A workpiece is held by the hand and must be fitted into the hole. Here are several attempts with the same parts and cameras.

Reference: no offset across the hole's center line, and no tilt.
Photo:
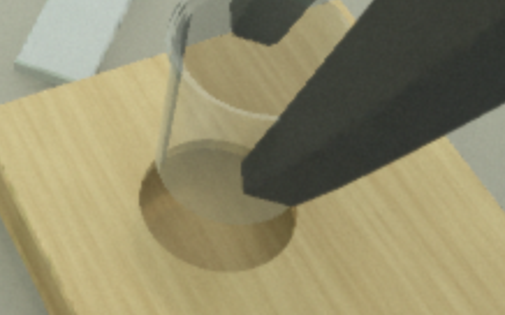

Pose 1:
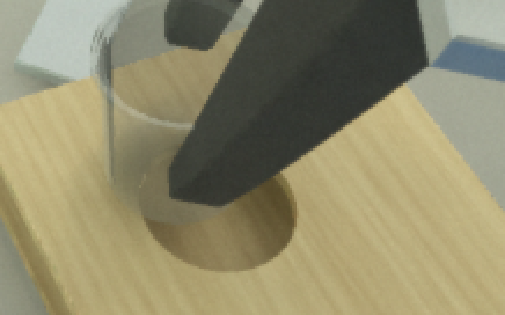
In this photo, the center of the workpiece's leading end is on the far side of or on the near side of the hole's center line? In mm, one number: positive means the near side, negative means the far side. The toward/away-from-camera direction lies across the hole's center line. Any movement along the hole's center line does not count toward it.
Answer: -4.0

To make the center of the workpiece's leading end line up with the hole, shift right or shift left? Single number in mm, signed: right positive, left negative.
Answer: 10.4

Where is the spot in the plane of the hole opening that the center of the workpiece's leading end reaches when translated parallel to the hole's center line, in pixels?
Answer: (172, 175)

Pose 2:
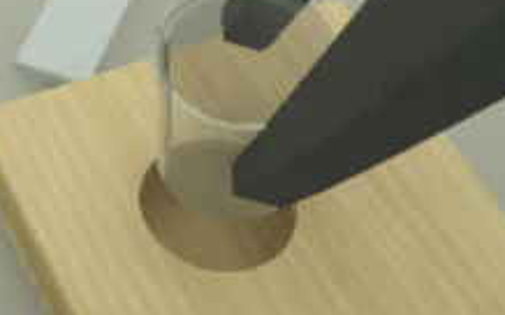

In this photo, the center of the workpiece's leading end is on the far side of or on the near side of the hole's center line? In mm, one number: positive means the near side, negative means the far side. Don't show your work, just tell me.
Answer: -6.0

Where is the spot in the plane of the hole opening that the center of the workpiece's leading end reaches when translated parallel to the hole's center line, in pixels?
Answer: (223, 180)

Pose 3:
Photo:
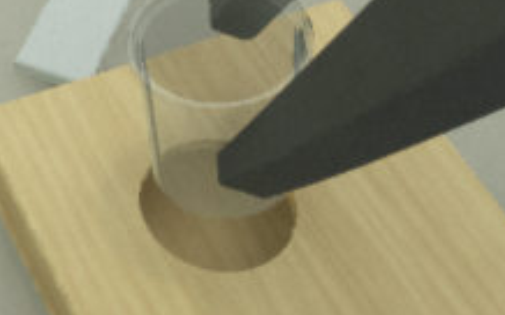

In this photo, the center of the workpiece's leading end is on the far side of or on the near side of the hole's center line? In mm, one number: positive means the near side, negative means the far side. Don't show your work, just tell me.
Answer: -4.5

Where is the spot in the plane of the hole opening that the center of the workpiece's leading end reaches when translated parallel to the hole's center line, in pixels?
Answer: (218, 185)
